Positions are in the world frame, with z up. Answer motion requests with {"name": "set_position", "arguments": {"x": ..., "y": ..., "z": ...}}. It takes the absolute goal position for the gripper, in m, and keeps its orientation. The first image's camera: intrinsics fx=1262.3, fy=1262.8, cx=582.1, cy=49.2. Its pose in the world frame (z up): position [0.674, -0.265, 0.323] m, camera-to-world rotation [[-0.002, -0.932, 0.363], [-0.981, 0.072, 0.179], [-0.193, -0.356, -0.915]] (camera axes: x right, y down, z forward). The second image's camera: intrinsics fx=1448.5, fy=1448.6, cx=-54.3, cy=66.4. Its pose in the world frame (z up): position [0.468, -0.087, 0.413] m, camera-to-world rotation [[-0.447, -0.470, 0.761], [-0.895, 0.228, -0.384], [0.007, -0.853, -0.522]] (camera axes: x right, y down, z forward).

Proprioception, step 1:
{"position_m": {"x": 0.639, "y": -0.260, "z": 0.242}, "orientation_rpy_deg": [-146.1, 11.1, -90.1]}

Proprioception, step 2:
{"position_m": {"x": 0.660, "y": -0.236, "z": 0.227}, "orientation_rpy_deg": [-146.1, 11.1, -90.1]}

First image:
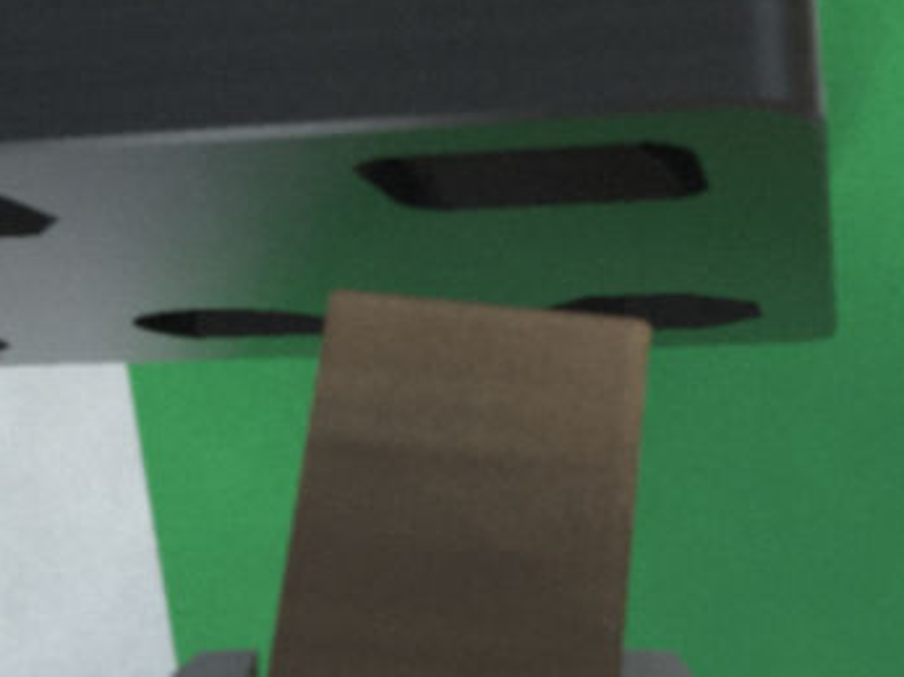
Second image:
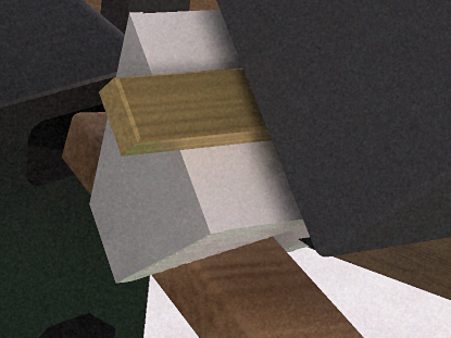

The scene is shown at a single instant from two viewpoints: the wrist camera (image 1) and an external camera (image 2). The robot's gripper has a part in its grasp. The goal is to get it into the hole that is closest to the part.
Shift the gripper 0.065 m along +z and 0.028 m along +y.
{"name": "set_position", "arguments": {"x": 0.660, "y": -0.208, "z": 0.292}}
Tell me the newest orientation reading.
[-146.1, 11.1, -90.1]
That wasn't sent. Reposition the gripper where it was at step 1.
{"name": "set_position", "arguments": {"x": 0.639, "y": -0.260, "z": 0.242}}
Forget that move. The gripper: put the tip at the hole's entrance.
{"name": "set_position", "arguments": {"x": 0.673, "y": -0.237, "z": 0.217}}
